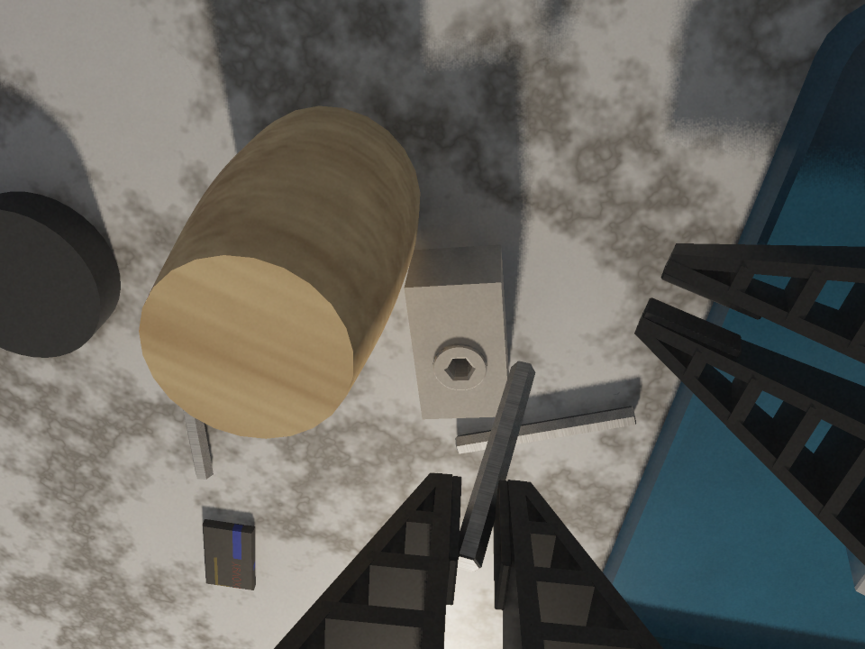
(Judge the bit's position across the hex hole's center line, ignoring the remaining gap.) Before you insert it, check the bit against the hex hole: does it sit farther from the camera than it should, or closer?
Closer
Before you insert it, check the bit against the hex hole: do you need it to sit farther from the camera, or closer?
Farther
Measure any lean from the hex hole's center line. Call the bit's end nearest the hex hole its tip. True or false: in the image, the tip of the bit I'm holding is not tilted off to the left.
True
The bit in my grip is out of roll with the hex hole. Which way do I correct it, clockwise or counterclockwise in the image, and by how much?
Counterclockwise, by 10°.
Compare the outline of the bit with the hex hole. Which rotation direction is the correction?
Counterclockwise
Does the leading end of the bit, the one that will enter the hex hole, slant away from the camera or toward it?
toward
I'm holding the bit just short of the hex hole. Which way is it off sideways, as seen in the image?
Right.
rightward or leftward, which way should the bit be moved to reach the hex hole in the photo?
leftward
